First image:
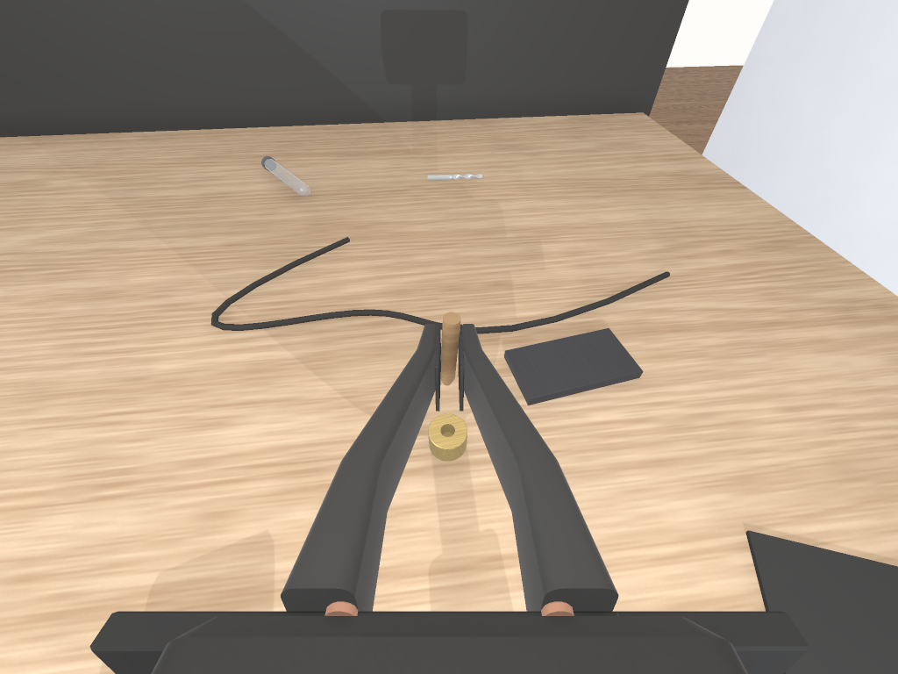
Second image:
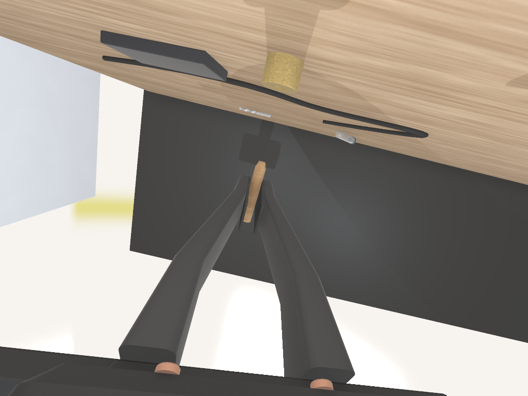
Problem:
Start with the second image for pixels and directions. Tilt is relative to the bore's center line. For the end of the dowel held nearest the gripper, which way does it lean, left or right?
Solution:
left
